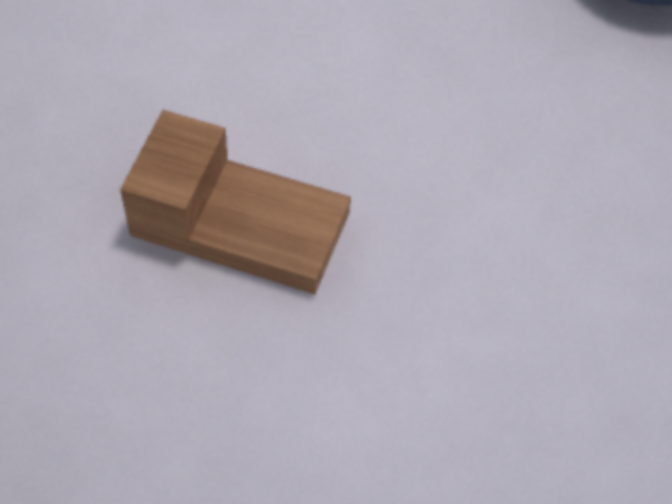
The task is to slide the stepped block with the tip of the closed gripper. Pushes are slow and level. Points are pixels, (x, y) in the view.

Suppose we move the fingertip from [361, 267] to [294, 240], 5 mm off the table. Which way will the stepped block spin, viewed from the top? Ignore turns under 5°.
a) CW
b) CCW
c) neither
c
